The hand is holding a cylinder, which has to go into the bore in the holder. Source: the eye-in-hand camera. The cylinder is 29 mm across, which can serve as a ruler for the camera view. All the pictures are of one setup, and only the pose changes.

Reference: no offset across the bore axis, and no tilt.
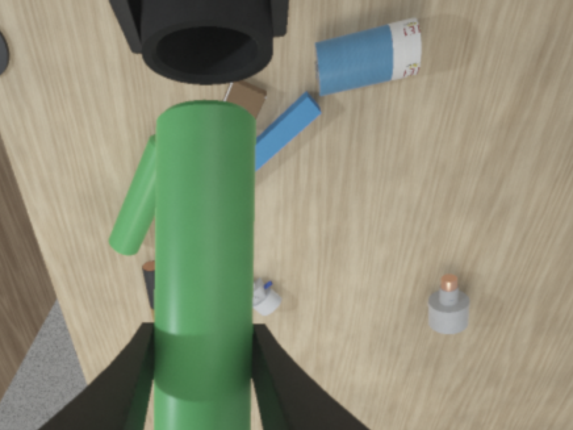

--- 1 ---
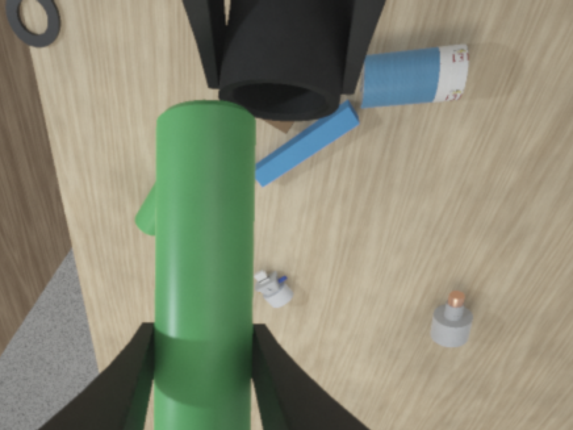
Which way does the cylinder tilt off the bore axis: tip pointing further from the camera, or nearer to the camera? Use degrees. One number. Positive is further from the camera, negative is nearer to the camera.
4
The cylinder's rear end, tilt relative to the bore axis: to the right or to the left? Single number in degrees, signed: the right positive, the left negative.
7

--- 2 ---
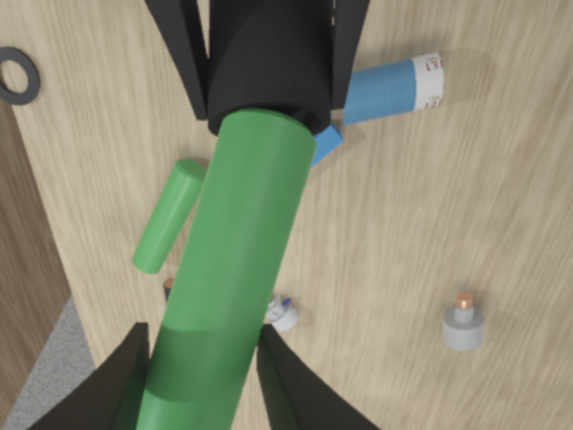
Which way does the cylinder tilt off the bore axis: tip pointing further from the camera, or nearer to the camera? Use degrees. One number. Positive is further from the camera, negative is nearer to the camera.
5
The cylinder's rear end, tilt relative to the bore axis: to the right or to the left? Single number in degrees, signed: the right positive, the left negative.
-16

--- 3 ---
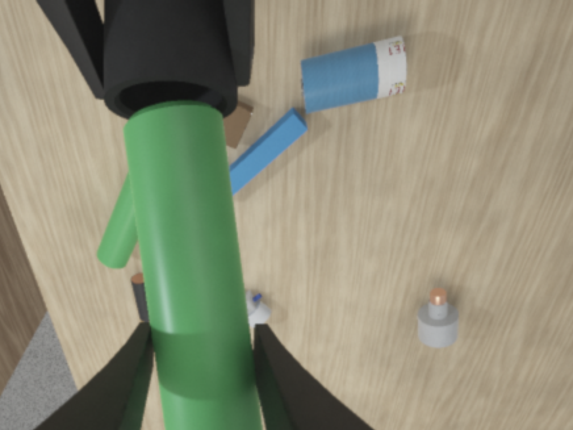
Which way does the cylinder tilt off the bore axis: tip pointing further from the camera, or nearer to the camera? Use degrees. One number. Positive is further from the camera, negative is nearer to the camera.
1
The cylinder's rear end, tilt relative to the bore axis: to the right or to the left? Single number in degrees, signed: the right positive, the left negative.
8

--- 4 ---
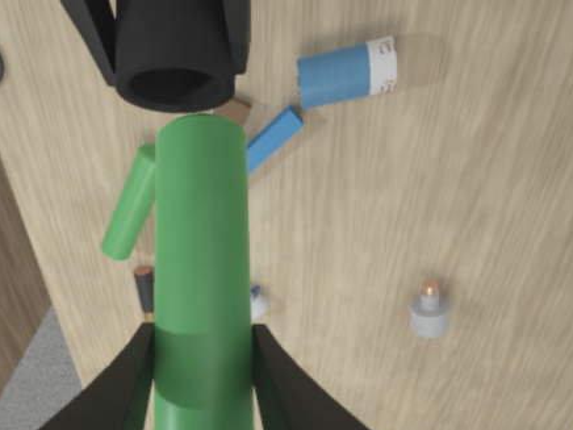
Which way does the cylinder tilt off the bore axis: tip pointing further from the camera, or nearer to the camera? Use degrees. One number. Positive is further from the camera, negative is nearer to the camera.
13
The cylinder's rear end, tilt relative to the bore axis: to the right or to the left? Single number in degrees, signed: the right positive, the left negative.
1

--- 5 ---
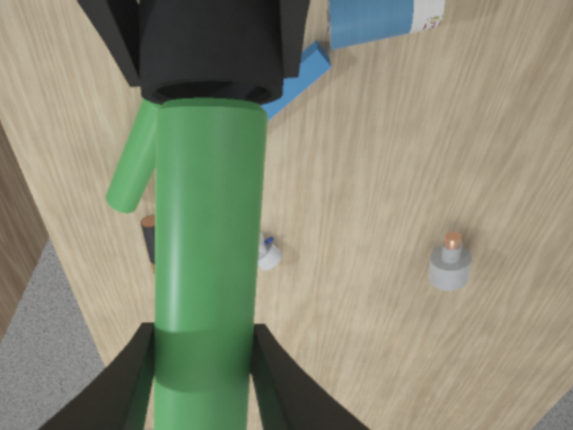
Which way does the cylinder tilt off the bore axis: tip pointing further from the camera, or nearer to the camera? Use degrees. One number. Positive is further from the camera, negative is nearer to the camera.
-3
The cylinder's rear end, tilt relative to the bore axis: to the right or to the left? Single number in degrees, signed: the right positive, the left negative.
-1
